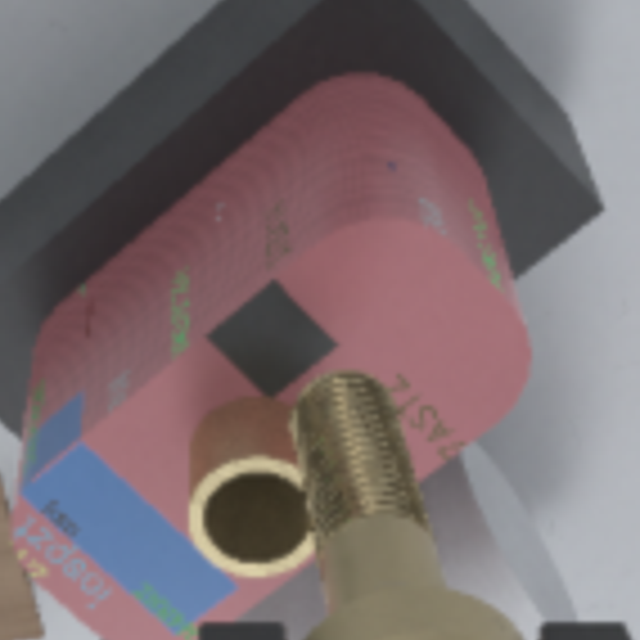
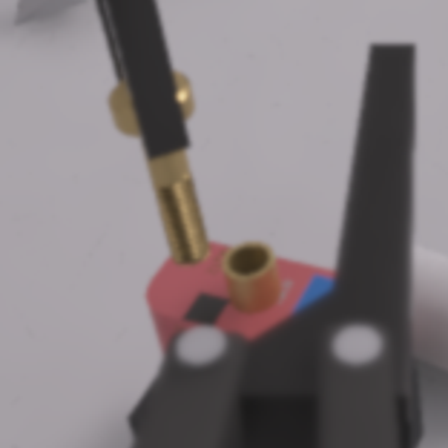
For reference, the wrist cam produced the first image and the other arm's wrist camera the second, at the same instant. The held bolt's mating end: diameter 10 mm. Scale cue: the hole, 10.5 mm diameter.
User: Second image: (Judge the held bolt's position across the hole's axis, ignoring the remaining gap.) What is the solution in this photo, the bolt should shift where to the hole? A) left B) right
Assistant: B
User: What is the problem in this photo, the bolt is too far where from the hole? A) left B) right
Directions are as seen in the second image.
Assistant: A
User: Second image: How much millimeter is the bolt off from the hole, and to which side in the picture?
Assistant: 13.3 mm to the left
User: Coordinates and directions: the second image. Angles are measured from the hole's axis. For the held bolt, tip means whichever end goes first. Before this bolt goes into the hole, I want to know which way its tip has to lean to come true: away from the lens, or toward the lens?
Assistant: Away from the lens
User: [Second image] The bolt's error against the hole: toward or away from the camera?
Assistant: Away
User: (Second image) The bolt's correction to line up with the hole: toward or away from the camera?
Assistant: Toward
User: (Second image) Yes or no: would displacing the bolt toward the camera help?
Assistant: Yes
